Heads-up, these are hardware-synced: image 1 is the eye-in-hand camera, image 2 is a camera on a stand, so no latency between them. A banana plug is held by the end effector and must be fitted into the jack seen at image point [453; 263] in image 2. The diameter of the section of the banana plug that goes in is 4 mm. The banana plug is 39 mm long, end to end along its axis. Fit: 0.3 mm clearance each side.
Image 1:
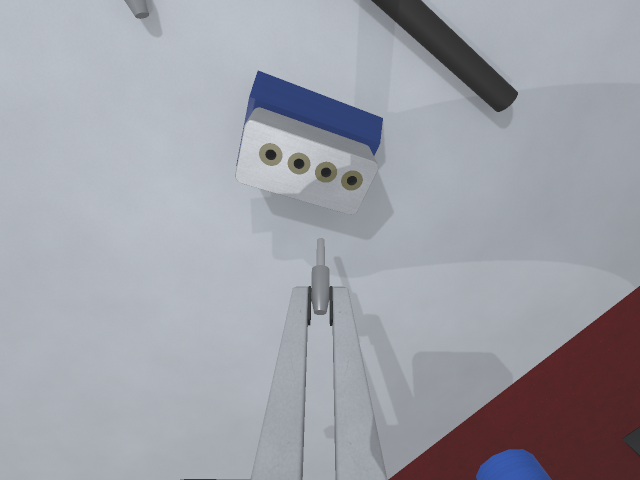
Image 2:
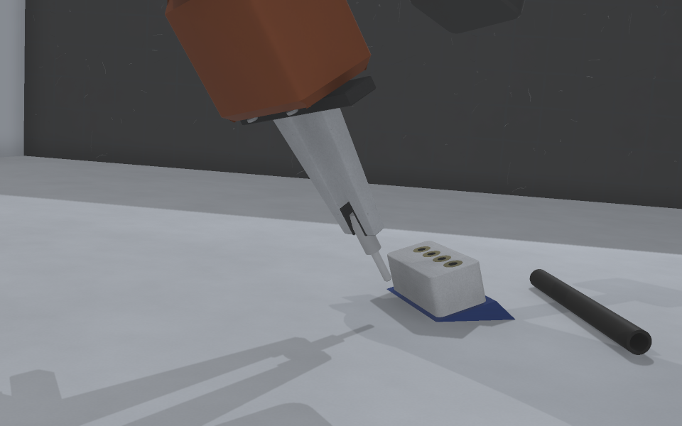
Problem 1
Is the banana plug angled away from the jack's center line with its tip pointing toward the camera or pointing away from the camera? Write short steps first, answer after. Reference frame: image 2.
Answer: Tip at (388, 279)
20 mm back along its center line: (371, 246)
If it were straight, that would be at (380, 241)
The difference has a component of 1.7 px toward the camera
At about 0.57 px/mm, that's 1.7 / 0.57 = 3.0 mm
Its tail end leans asin(3.0 / 20) = 9° that way, so its tip points away from the camera
Answer: away

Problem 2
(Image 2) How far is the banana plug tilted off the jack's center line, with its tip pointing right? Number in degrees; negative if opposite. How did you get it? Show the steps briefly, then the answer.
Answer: Tip at (388, 279)
20 mm back along its center line: (371, 246)
If it were straight, that would be at (380, 241)
The difference has a component of 9.2 px left
At about 2.04 px/mm, that's 9.2 / 2.04 = 4.5 mm
Its tail end leans asin(4.5 / 20) = 13° that way, so its tip points right
Answer: 13

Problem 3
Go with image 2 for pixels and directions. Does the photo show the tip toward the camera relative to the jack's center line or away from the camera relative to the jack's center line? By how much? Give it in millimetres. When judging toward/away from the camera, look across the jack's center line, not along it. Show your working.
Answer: Image 2: tip at (388, 279), jack at (453, 263)
Image 1: tip at (320, 239), jack at (351, 180)
Let g be the gap along the axis, d the offset away from image 2's camera, and s the offset to the right in image 2
s ≈ -33.2 mm
In image 2 it looks -2.3 mm out along the axis: 0.95 g + 0.32 d + 0.02 s = -2.3
In image 1 it looks 24.1 mm out along the axis: 0.45 g - 0.76 d - 0.47 s = 24.1
Solving: g = 1.7 mm, d = -10.2 mm
Answer: toward, 10.2 mm

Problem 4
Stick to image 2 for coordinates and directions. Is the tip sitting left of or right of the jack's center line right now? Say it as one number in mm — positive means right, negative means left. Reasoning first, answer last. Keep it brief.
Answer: Tip at (388, 279), jack at (453, 263)
Gap along the axis ≈ 1.6 mm
Pushed straight in, it lands at (389, 282)
Its miss has a component of 66.5 px left
Scale that way ≈ 2.0 px/mm
Offset = 66.5 / 2.0 = 33.2 mm
Answer: -33.2
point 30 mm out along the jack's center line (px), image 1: (361, 216)
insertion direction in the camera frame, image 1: [-0.03, -0.60, 0.80]
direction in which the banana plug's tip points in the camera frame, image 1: [0.01, -0.79, 0.61]
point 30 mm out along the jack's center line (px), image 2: (442, 207)
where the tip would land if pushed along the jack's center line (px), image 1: (320, 237)

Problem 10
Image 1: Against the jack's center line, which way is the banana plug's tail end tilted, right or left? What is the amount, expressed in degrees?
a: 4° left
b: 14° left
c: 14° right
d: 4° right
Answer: a

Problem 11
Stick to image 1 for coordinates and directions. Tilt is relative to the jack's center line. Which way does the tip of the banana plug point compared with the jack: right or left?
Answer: Right

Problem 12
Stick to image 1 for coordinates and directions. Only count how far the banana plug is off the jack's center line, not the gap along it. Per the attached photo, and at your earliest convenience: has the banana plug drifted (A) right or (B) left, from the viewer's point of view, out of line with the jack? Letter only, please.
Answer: B

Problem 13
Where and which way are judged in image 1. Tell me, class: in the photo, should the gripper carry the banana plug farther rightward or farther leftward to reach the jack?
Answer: It should carry it farther rightward.

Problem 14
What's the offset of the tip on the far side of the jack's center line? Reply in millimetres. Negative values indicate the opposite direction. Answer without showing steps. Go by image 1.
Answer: 29.4

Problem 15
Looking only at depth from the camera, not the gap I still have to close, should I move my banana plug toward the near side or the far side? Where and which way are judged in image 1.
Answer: Toward the near side.
